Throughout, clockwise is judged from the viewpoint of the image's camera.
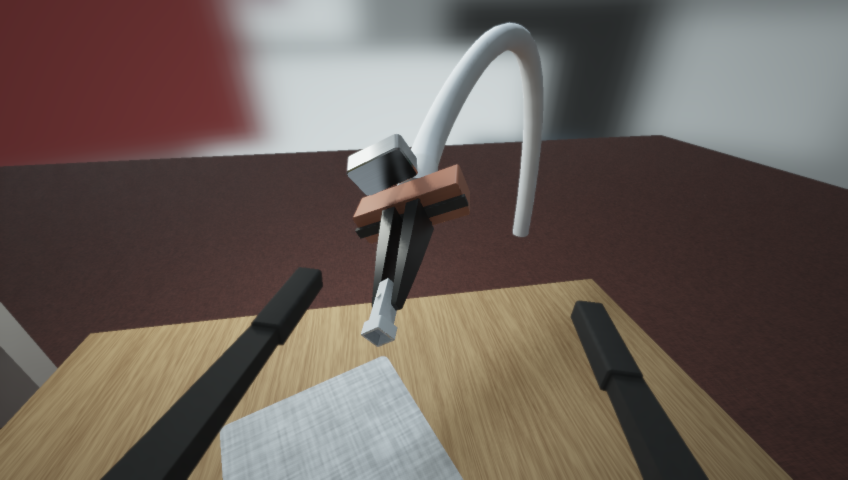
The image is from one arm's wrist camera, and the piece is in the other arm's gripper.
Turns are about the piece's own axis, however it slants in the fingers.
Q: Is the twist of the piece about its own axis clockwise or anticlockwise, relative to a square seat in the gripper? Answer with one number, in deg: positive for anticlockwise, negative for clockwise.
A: +15

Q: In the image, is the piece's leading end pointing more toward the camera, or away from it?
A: Toward
